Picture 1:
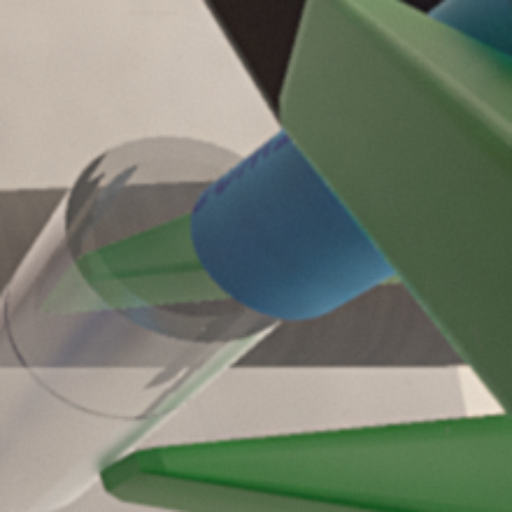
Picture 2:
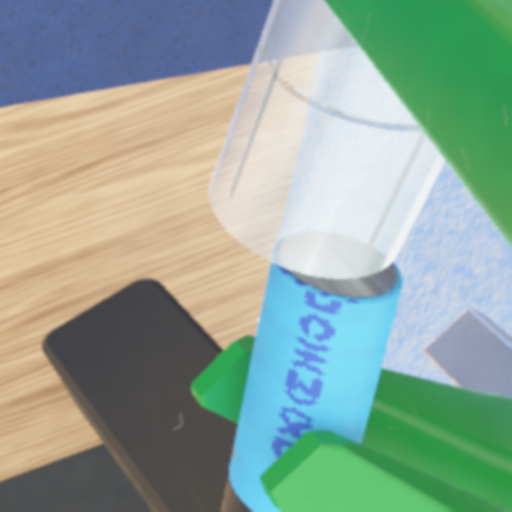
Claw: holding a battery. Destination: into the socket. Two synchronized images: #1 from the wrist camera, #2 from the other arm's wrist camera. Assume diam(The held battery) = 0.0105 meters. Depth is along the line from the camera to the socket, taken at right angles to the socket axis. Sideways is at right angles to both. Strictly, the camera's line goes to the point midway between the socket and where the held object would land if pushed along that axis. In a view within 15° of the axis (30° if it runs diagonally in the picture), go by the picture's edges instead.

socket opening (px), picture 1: (186, 235)
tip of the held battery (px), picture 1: (268, 247)
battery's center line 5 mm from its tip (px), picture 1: (312, 217)
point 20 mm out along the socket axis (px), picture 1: (302, 101)
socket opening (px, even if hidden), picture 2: (301, 213)
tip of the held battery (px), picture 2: (337, 262)
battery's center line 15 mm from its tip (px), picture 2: (309, 381)
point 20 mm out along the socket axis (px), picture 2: (244, 348)
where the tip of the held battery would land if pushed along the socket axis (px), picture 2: (352, 231)
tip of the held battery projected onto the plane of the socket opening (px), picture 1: (244, 271)
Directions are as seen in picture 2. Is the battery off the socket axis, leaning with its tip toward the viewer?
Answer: no
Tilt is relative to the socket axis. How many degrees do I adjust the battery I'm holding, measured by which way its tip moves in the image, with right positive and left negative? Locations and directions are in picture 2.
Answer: 7.9°
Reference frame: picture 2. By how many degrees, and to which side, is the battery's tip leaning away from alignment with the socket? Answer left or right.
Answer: 7.9 degrees, left
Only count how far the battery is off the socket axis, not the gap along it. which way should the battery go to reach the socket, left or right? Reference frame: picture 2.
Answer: left
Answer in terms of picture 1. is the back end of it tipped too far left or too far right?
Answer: right
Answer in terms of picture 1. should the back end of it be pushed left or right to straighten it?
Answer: left
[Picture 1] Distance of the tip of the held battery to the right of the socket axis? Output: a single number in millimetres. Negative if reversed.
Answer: 4.2
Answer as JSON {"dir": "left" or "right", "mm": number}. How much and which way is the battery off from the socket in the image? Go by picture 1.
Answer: {"dir": "right", "mm": 4.2}
